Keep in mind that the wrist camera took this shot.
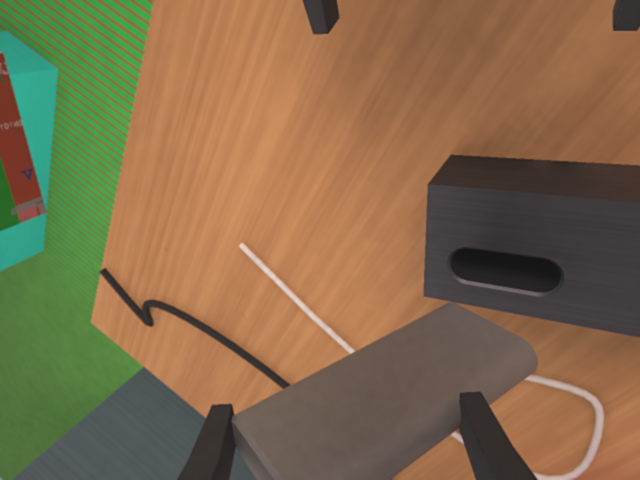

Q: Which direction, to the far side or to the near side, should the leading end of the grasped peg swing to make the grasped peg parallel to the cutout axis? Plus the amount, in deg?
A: 2° to the far side
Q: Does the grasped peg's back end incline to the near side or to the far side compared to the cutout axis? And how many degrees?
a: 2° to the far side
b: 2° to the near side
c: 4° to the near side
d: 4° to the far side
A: a
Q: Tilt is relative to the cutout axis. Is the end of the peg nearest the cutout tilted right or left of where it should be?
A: right
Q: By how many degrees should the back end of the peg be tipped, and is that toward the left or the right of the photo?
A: 29°, toward the right.
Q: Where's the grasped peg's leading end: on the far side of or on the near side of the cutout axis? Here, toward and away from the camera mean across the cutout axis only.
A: far side
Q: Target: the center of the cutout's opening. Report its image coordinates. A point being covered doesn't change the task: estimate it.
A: x=502, y=271
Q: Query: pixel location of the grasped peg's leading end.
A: x=487, y=334
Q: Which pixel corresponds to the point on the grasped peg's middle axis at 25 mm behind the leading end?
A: x=434, y=367
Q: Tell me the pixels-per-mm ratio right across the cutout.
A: 3.1
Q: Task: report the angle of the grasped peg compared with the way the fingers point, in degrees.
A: 54
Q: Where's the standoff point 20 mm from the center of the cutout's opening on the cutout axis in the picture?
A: x=495, y=301
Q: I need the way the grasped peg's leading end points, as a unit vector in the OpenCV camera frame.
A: [0.81, -0.28, 0.51]
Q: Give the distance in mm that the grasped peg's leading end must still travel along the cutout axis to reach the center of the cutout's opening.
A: 22.4 mm
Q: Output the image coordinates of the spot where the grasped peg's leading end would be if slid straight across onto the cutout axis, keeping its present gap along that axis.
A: x=494, y=305
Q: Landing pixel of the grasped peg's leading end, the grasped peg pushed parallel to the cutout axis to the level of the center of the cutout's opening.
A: x=496, y=298
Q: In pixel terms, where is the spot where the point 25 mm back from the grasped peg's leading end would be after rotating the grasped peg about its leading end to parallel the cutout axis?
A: x=474, y=387
